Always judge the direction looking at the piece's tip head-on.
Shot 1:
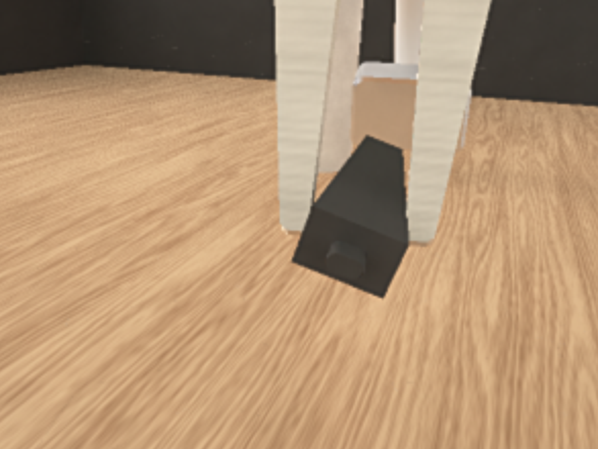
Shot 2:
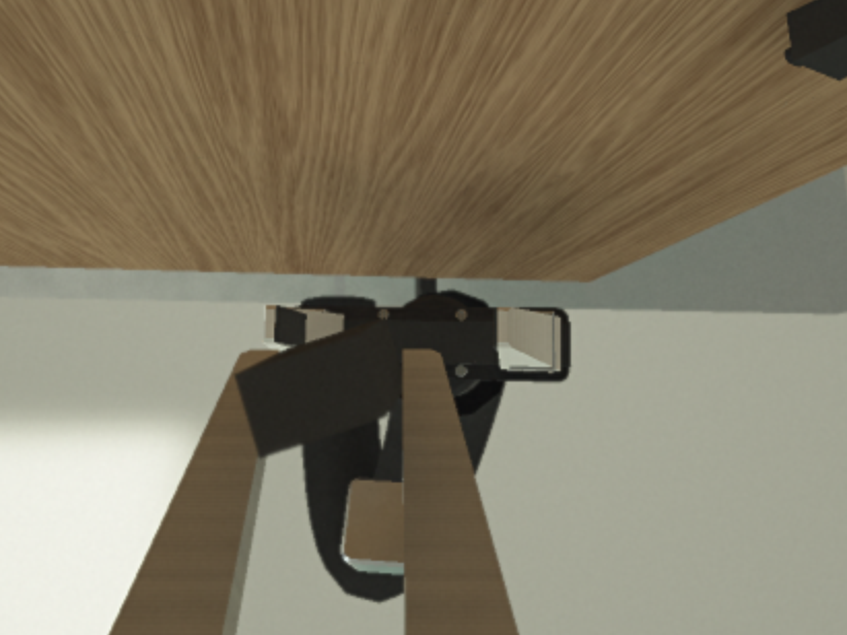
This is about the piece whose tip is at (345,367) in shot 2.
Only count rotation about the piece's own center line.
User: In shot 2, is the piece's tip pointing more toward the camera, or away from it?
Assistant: Away
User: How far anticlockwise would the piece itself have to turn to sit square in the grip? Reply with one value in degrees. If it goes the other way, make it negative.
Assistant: 18
